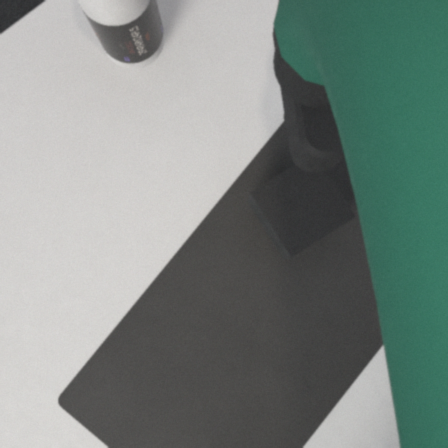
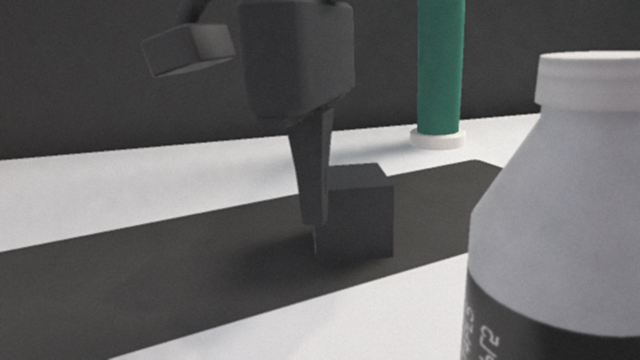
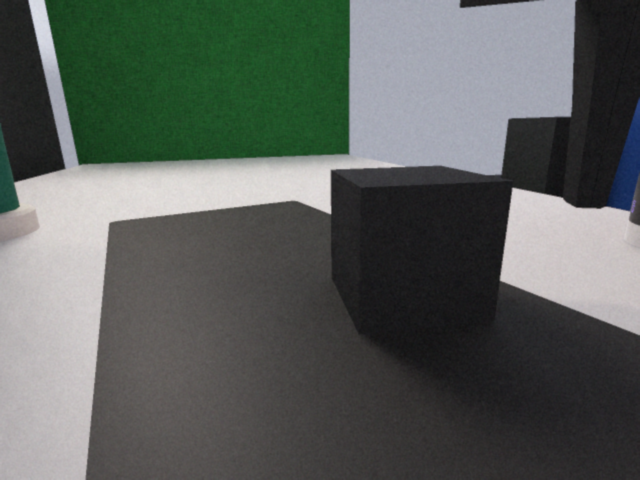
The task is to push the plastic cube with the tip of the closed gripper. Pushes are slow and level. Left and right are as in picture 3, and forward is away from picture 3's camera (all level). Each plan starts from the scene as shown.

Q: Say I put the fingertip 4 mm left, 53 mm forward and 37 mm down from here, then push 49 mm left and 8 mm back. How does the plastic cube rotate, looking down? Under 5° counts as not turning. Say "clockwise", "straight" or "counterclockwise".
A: counterclockwise

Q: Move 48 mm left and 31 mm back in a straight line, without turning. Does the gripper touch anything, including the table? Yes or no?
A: No

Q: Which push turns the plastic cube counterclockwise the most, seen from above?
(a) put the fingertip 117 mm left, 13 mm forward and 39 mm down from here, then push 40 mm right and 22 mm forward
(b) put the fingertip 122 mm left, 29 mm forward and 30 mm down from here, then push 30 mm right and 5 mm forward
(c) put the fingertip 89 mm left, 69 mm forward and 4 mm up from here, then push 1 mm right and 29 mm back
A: (c)

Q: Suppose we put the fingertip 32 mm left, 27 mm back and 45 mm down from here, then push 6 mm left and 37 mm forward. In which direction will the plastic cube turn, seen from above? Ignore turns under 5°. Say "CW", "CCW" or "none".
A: CCW

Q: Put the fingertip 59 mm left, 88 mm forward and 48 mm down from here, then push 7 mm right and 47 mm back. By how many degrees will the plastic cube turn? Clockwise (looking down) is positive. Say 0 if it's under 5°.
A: 26

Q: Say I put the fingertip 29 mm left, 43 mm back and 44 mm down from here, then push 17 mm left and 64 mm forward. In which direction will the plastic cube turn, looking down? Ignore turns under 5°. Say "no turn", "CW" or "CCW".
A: CCW
